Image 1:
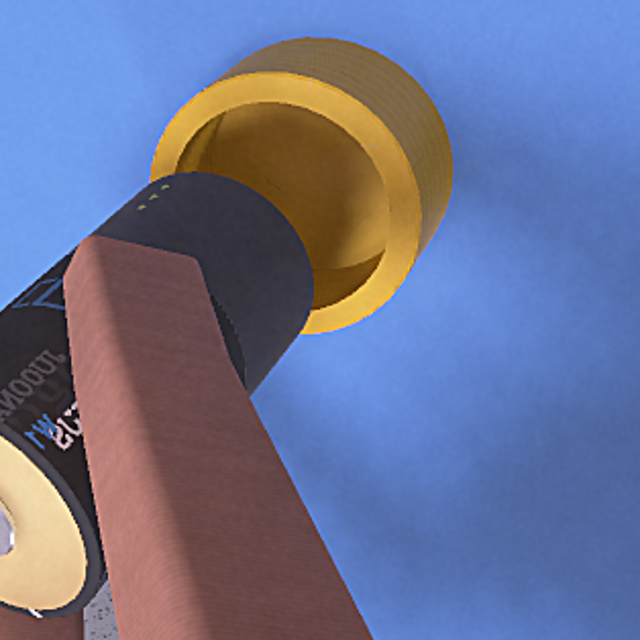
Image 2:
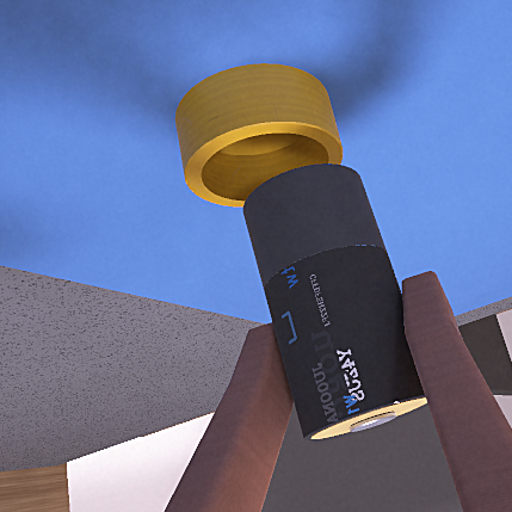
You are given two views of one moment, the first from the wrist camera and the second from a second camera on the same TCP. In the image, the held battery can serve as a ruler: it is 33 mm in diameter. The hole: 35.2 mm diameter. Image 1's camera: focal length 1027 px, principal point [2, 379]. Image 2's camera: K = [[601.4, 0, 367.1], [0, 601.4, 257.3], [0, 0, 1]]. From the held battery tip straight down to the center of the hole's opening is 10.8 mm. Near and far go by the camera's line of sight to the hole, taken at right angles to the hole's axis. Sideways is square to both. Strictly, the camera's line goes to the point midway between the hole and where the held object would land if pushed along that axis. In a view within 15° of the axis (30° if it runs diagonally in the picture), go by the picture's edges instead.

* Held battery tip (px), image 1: [211, 269]
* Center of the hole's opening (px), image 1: [274, 212]
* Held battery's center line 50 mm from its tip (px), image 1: [31, 458]
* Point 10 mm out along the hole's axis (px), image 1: [249, 239]
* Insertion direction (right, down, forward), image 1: [0.55, -0.51, 0.66]
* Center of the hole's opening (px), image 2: [266, 169]
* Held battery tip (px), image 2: [303, 197]
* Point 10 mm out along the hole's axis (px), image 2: [273, 201]
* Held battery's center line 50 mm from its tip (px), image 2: [358, 374]
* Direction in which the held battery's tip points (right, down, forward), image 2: [-0.30, -0.89, 0.34]
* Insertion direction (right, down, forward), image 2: [-0.24, -0.91, 0.34]
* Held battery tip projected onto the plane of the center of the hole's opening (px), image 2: [295, 162]
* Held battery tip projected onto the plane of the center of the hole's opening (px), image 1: [239, 240]
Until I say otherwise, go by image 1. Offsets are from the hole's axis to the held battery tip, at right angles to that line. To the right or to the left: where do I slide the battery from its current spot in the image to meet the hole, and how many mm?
To the right, 0.9 mm
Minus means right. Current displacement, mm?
0.9 mm
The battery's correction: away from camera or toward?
Toward the camera.
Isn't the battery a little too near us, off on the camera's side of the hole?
No
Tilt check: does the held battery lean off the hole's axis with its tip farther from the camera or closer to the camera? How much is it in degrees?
Closer, 4°
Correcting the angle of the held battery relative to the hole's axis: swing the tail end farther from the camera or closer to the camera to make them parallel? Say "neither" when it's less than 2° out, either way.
Closer
